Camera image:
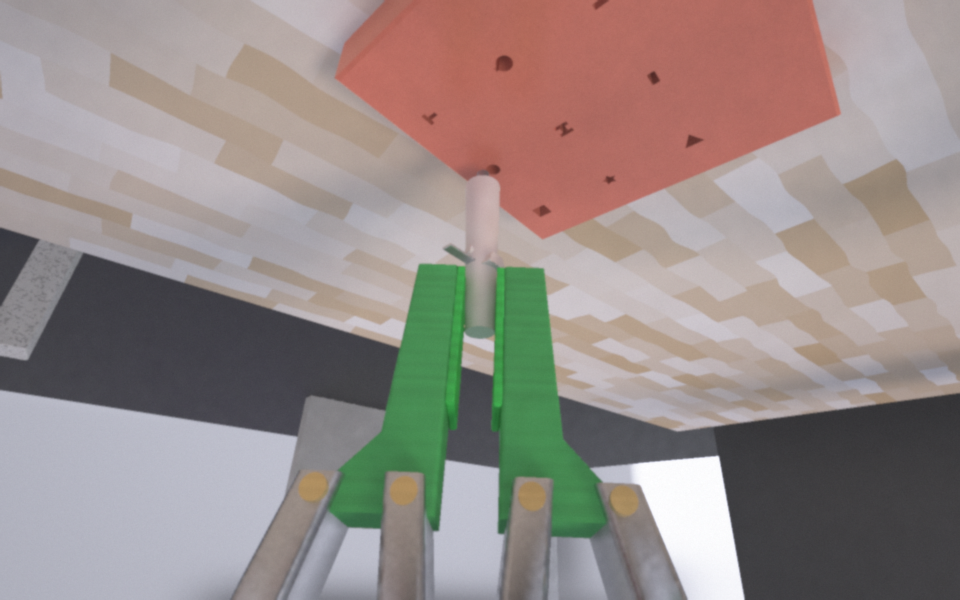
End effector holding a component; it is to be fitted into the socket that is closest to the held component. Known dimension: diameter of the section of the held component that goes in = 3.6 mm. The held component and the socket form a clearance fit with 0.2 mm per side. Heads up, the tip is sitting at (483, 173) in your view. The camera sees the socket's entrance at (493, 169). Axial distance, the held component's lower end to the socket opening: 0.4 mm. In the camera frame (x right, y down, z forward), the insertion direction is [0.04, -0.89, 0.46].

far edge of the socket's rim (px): (492, 174)
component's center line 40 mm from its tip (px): (480, 296)
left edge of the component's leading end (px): (476, 173)
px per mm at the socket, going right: 3.6
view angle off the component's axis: 46 deg
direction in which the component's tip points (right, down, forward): [0.01, -0.87, 0.50]
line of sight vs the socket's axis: 48 deg
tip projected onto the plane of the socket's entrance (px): (483, 173)
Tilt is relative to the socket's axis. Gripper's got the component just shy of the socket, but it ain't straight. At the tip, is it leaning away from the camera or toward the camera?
Away
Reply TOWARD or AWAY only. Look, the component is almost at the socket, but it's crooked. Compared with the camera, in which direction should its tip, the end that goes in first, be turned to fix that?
TOWARD
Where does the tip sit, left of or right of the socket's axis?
left
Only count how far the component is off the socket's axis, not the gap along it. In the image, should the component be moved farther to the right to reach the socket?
Yes
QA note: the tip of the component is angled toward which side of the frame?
Left
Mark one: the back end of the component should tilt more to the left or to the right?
left
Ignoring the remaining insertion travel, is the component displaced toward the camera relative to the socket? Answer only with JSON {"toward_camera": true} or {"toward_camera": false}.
{"toward_camera": false}
